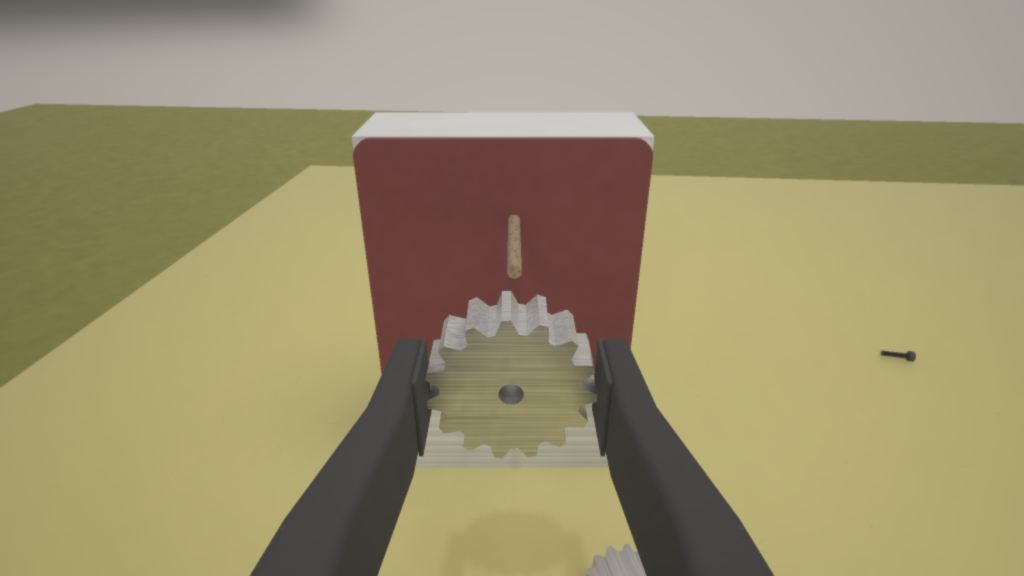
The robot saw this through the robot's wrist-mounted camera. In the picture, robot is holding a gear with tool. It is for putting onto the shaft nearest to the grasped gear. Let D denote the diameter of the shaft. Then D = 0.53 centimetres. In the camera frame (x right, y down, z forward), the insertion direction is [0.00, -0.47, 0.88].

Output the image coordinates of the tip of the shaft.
(514, 271)
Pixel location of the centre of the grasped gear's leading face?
(511, 360)
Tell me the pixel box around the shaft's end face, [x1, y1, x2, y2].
[507, 265, 521, 278]
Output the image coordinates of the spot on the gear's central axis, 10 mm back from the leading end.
(511, 384)
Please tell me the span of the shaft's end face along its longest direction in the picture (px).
14 px
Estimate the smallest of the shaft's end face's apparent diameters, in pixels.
13 px
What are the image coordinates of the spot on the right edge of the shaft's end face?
(521, 271)
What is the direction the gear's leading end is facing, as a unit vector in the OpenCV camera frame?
[0.00, -0.47, 0.88]
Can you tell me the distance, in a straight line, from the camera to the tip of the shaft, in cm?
21.3 cm
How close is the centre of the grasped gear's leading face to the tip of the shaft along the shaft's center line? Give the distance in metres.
0.065 m
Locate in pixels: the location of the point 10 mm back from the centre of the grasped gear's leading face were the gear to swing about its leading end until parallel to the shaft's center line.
(511, 384)
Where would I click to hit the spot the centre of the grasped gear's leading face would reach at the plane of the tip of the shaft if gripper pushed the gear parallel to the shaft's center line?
(511, 256)
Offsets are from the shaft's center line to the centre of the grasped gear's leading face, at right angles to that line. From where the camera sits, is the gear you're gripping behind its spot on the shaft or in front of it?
In front
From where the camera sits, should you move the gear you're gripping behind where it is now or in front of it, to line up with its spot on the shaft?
Behind
